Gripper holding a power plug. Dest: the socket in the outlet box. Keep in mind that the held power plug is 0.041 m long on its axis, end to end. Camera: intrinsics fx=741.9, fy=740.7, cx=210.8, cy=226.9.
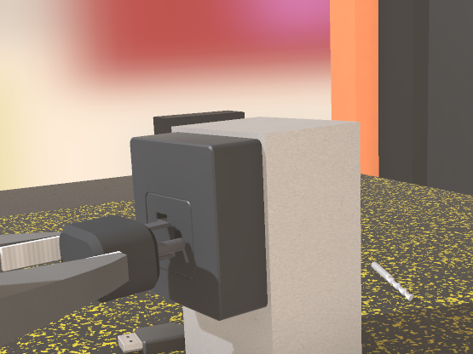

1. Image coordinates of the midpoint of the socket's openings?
(169,234)
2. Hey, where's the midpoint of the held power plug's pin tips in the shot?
(174,241)
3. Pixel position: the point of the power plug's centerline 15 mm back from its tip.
(141,249)
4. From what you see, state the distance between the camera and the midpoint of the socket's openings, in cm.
29.5 cm
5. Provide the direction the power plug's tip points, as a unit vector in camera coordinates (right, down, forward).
[0.83, -0.19, 0.53]
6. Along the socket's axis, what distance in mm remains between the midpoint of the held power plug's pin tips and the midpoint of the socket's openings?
1 mm
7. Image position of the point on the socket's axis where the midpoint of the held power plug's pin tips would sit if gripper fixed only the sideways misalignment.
(166,235)
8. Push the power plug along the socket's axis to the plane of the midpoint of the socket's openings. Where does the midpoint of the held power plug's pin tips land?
(177,240)
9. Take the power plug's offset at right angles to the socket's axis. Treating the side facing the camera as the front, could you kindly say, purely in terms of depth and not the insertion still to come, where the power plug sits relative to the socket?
In front of it
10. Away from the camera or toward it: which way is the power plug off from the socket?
toward
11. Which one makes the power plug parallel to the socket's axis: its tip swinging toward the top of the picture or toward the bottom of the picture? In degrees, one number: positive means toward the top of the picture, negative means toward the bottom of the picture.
-1
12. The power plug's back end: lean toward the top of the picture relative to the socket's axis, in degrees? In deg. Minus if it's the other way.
-1
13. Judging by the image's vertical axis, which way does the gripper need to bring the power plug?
Up
